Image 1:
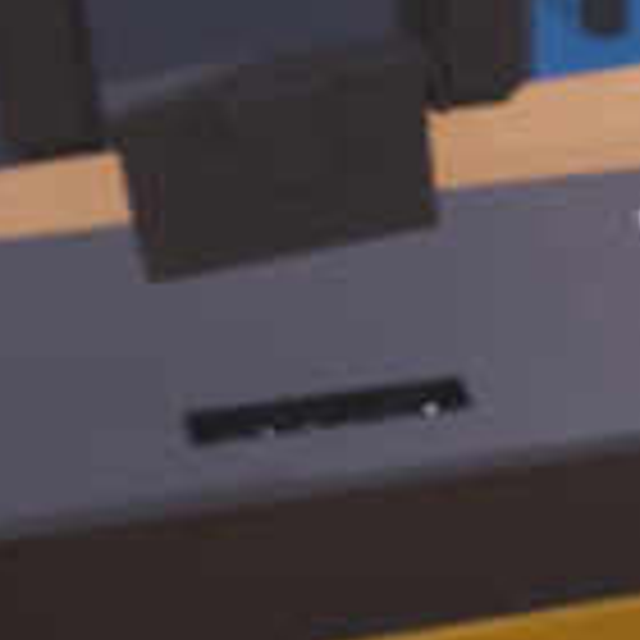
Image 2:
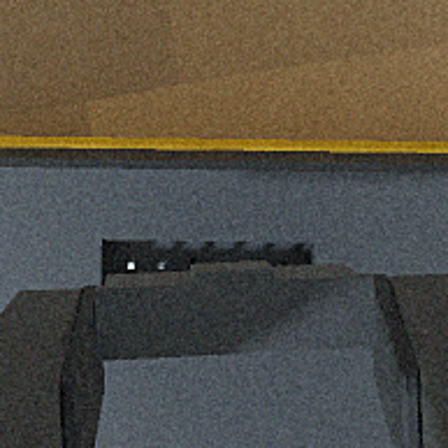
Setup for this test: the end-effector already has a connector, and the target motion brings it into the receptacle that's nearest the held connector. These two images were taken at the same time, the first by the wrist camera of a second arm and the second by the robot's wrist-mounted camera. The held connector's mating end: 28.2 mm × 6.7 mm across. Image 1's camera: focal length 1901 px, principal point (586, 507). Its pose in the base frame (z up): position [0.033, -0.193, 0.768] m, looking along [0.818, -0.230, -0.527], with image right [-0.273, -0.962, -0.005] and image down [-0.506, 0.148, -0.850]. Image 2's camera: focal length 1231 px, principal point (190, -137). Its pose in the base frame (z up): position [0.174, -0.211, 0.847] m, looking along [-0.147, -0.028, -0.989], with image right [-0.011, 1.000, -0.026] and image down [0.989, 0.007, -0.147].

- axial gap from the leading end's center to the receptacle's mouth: 1.90 cm
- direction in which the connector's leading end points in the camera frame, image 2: [-0.04, 0.23, 0.97]
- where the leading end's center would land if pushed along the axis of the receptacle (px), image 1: (305, 413)
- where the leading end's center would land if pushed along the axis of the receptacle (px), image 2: (225, 269)
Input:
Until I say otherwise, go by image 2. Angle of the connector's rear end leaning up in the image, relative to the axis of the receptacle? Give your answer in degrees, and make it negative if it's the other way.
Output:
+5
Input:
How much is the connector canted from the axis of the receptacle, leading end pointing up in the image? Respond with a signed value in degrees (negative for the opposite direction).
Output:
-5
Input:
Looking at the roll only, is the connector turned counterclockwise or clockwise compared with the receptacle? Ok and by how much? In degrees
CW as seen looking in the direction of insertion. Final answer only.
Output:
counterclockwise, 3°
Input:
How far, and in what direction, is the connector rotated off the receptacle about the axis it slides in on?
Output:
3 degrees counterclockwise
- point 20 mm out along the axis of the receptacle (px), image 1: (313, 228)
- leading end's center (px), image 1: (289, 240)
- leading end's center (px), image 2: (226, 298)
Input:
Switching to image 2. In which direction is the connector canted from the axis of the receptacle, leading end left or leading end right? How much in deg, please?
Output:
left, 4°
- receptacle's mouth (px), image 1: (329, 410)
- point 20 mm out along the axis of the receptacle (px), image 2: (205, 299)
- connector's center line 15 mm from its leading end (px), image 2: (235, 314)
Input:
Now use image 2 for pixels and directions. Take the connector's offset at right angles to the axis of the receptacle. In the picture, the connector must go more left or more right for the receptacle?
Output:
More left
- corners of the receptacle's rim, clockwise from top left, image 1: (183, 412), (460, 375), (475, 407), (190, 447)
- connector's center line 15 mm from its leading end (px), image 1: (267, 96)
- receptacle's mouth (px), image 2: (207, 269)
